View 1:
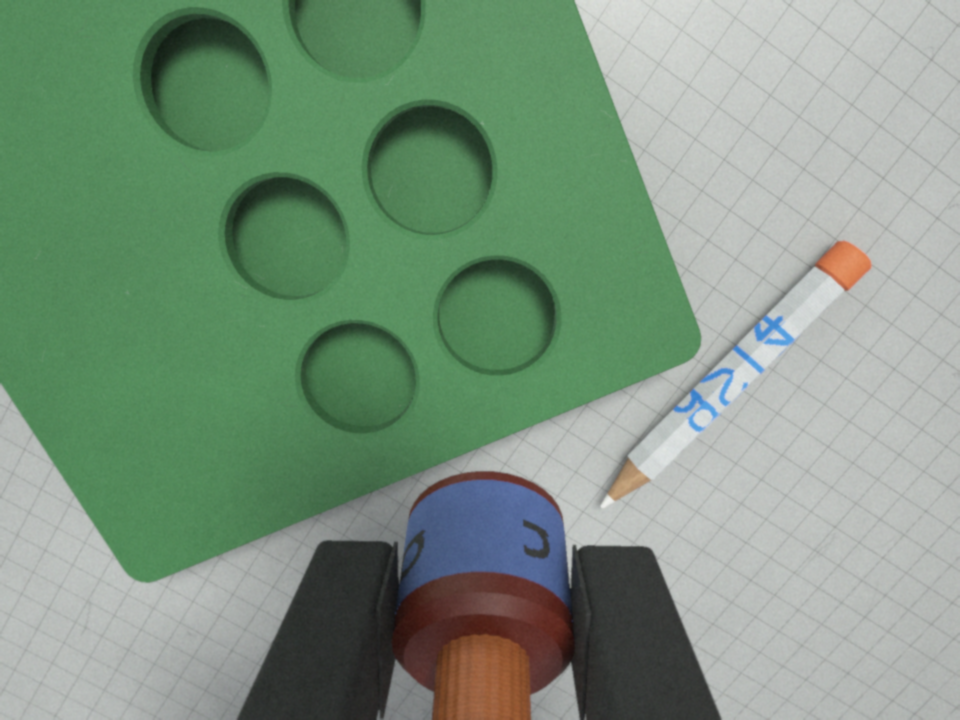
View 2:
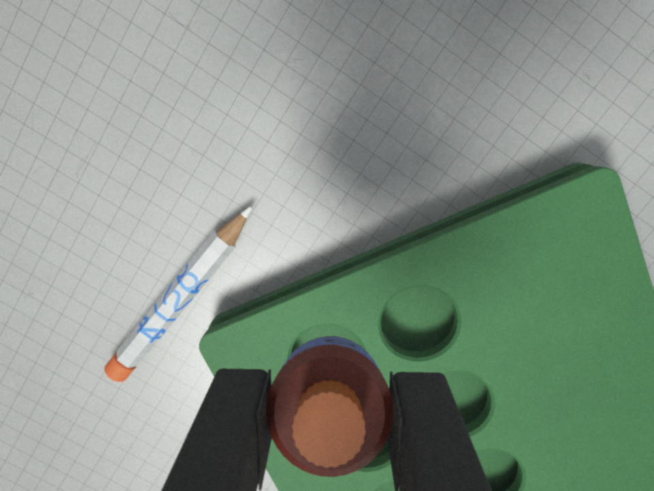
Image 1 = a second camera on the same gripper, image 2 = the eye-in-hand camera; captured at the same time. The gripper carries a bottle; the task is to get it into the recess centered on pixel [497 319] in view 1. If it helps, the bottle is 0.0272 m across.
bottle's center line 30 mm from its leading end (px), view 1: [482, 678]
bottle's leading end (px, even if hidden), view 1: [486, 517]
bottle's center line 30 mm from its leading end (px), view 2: [329, 416]
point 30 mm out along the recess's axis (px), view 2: [325, 404]
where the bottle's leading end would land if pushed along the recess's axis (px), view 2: [332, 305]
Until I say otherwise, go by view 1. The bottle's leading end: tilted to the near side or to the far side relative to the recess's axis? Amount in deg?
near side, 20.2°
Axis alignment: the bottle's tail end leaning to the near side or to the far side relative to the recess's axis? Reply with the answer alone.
far side
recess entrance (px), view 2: [327, 360]
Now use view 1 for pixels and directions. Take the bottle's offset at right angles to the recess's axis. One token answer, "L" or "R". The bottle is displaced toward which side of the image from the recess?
L
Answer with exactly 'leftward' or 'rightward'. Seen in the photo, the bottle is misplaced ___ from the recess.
leftward
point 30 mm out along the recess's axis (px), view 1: [497, 352]
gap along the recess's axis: 57.2 mm
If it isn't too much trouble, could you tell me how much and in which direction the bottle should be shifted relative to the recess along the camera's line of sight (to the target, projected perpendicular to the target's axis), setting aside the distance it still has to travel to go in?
23.0 mm toward the camera
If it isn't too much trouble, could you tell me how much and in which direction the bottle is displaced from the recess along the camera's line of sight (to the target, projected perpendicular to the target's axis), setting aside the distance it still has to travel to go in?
23.0 mm away from the camera
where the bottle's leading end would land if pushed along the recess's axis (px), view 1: [488, 408]
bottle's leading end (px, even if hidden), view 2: [330, 387]
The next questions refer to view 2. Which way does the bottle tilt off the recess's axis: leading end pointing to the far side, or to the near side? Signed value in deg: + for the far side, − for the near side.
20.2
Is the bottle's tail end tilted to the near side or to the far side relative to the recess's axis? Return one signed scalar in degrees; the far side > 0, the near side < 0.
-20.2
